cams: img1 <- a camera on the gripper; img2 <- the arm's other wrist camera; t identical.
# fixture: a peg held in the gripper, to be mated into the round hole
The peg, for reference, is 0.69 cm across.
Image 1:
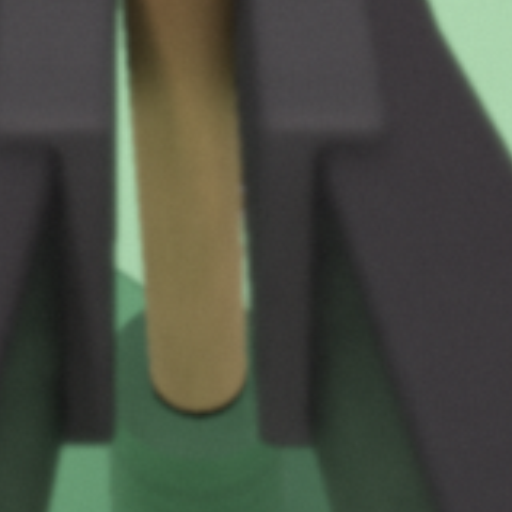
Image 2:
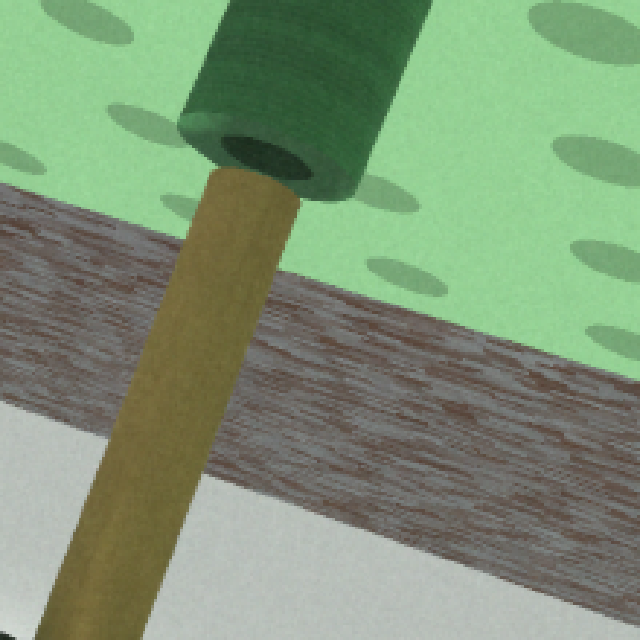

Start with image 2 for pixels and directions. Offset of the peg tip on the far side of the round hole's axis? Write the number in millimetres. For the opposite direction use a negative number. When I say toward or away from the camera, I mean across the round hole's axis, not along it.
-1.0

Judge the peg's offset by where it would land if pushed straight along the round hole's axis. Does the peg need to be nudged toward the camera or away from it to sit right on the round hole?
Away from it

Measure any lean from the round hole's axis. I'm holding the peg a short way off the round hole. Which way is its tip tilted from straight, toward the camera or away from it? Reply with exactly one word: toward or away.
away

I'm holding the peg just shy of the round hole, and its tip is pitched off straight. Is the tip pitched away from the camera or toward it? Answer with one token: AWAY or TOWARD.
AWAY

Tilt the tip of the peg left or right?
Right

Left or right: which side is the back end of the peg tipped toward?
Right
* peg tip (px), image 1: [198, 367]
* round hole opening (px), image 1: [197, 375]
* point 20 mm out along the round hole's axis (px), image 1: [197, 220]
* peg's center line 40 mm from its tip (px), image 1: [180, 49]
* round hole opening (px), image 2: [266, 158]
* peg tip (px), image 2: [255, 189]
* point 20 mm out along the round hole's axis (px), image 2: [162, 408]
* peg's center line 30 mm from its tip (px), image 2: [110, 578]
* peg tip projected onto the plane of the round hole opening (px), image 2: [269, 154]
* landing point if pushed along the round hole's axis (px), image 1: [198, 387]
